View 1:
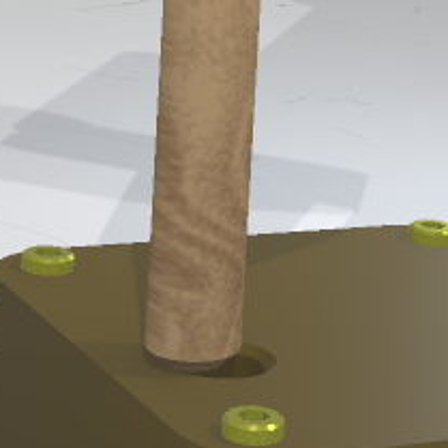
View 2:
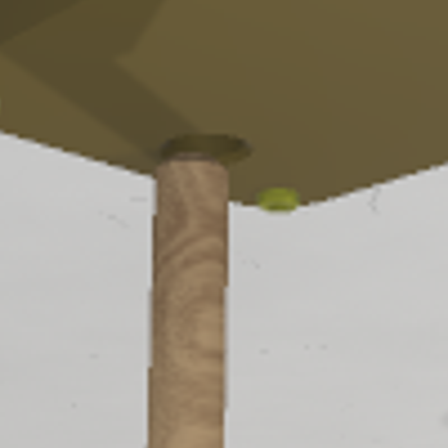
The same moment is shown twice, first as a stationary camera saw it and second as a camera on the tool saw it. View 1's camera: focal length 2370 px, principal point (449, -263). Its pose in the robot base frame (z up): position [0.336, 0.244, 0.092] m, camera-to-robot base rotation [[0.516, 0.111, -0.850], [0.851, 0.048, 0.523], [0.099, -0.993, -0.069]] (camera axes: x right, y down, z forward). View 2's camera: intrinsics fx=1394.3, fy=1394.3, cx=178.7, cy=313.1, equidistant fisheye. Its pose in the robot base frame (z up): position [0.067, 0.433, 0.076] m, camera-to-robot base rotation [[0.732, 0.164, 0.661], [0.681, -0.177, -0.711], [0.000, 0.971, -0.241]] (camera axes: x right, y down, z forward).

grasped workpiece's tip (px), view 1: (191, 359)
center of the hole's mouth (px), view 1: (217, 357)
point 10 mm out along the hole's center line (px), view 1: (228, 241)
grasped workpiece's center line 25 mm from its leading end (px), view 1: (208, 65)
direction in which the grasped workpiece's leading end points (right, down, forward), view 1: [-0.06, 0.99, 0.10]
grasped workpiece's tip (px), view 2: (192, 160)
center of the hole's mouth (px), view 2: (205, 150)
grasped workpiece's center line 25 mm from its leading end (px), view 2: (186, 392)
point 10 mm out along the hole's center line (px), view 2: (206, 241)
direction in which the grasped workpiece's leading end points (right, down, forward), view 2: [0.02, -0.98, 0.20]
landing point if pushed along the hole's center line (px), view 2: (192, 158)
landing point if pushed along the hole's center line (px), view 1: (191, 362)

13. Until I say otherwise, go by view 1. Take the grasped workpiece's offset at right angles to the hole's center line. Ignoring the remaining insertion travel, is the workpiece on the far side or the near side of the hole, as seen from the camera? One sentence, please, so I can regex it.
It is on the near side.

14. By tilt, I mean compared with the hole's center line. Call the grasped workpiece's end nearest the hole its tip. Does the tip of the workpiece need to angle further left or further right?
Further left

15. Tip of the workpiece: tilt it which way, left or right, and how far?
2° to the left

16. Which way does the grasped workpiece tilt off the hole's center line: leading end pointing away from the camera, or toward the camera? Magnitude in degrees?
away, 2°

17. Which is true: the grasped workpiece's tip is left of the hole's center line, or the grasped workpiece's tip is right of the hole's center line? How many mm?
left, 2.1 mm

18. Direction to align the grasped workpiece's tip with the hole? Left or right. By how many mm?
right, 2.1 mm

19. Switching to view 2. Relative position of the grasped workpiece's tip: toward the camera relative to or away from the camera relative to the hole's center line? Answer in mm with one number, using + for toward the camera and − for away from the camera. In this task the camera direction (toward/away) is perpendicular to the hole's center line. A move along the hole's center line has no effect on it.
-2.3

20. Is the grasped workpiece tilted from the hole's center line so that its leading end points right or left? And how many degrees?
right, 1°
